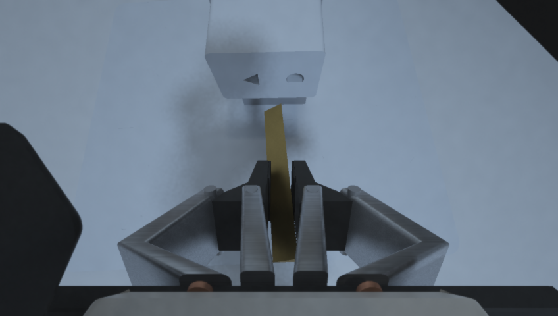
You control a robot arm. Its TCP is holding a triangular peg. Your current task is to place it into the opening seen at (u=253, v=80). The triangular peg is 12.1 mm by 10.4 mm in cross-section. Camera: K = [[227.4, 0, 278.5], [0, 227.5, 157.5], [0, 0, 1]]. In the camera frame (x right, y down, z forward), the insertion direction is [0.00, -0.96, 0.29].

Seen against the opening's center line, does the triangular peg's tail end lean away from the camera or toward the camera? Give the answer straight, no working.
toward
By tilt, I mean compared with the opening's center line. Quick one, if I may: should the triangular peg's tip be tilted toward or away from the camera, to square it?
Toward
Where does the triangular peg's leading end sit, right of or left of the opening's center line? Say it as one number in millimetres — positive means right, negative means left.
+14.7
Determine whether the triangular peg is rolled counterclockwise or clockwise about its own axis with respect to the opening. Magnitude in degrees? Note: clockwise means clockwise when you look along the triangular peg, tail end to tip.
clockwise, 1°
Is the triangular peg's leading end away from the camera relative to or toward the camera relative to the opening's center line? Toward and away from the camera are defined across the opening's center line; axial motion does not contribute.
toward
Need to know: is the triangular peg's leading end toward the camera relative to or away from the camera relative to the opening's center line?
toward
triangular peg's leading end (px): [275, 110]
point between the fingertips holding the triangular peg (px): [281, 180]
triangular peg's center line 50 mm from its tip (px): [282, 187]
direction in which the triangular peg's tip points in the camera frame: [-0.08, -0.86, 0.50]
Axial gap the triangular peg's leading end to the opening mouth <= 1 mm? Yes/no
no
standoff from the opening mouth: 31.0 mm
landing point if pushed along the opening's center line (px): [275, 67]
